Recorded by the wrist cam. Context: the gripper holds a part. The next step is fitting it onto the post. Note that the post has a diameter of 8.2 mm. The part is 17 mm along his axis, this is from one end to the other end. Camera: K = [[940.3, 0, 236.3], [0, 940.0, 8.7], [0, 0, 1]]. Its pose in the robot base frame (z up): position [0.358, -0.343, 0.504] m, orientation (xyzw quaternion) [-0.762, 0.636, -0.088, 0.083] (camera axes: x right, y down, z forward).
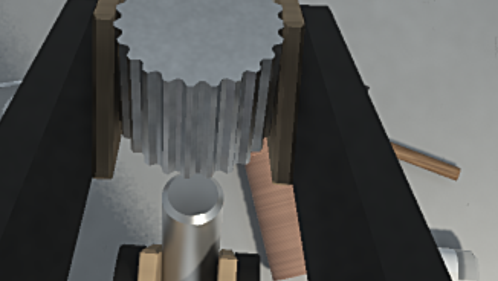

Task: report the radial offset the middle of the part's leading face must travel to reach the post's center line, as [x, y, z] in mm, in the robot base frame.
[-2.1, -0.4, 1.2]
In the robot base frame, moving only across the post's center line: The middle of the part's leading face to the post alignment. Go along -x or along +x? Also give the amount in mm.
-x, 2.1 mm
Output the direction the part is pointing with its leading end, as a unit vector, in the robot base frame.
[-0.49, -0.05, -0.87]
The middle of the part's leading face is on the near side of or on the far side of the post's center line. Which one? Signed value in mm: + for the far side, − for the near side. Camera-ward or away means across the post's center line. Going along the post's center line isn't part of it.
2.4
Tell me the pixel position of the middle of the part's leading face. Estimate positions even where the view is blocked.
[196, 113]
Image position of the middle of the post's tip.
[192, 193]
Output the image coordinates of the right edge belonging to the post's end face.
[218, 194]
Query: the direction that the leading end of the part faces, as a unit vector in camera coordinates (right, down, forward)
[-0.06, 0.69, 0.73]
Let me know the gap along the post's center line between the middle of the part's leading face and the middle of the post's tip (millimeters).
14.1 mm
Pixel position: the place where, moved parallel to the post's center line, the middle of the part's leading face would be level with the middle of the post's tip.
[193, 178]
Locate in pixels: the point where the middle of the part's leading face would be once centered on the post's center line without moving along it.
[195, 130]
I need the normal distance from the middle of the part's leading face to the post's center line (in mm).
2.4 mm
